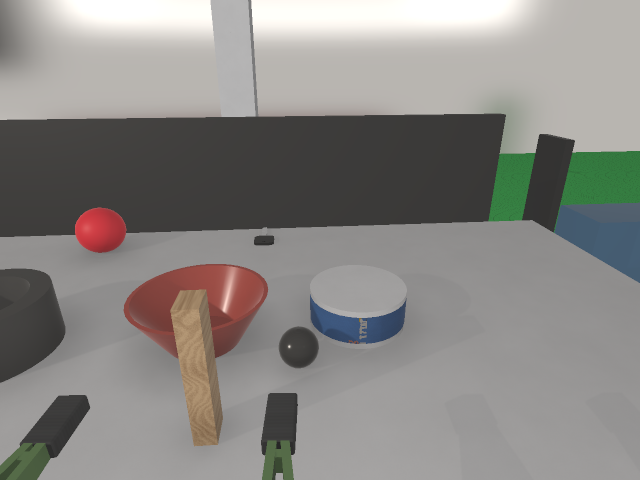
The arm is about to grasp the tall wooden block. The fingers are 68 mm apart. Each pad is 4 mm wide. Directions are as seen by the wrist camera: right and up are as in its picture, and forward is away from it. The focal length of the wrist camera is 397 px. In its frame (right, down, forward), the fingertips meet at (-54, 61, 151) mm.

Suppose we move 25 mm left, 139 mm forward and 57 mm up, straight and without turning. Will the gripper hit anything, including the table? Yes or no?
No

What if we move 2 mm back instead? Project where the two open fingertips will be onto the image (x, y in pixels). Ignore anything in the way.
(85, 403) and (267, 401)
